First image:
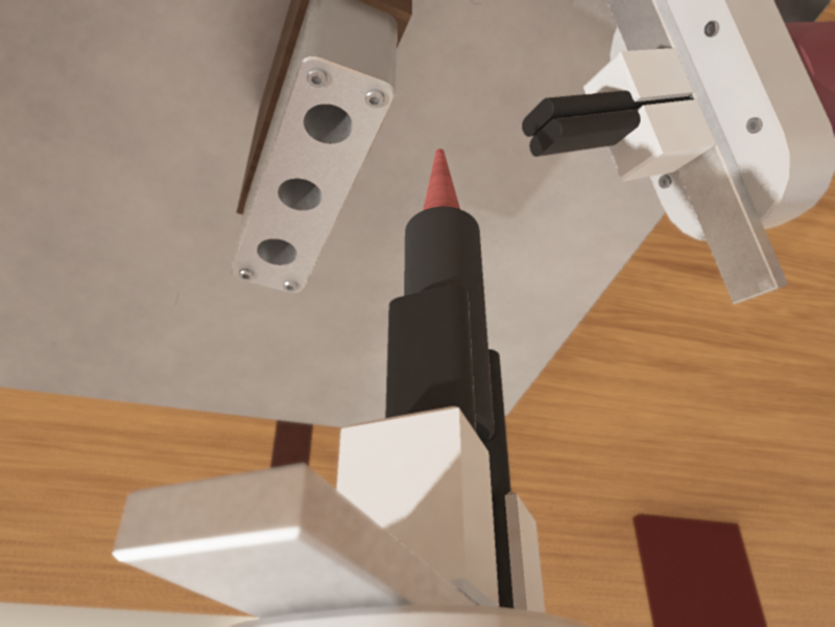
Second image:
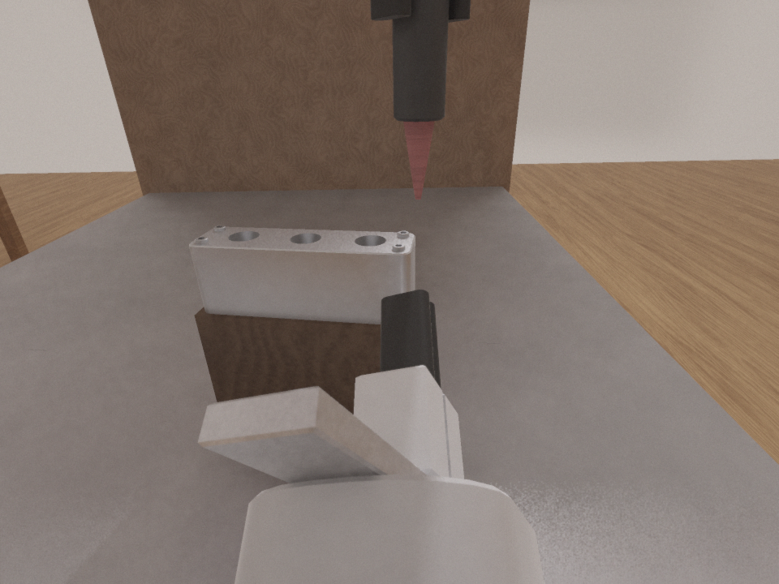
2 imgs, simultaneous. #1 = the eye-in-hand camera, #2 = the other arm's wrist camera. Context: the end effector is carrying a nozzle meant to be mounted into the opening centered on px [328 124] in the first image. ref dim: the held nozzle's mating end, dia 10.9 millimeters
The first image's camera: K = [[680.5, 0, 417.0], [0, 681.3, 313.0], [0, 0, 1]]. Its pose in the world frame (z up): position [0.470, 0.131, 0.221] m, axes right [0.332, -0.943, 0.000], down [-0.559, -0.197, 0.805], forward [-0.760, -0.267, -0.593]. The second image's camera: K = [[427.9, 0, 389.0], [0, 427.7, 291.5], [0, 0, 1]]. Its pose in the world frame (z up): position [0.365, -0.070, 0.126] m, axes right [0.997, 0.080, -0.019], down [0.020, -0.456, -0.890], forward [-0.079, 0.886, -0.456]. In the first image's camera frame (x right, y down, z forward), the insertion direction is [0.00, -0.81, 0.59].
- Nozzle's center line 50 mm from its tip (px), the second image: x=419, y=42
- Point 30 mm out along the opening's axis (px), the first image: x=319, y=196
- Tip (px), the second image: x=418, y=198
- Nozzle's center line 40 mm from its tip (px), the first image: x=443, y=272
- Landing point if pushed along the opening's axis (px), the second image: x=417, y=264
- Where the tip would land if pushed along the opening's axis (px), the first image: x=438, y=89
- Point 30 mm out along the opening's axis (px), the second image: x=367, y=173
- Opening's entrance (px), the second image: x=370, y=240
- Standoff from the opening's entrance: 26 mm
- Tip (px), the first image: x=439, y=151
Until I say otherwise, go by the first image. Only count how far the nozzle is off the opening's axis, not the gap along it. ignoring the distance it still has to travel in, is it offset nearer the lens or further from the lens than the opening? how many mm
nearer the lens, 15 mm
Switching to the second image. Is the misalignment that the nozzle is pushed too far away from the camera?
No
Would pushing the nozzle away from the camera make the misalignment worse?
No
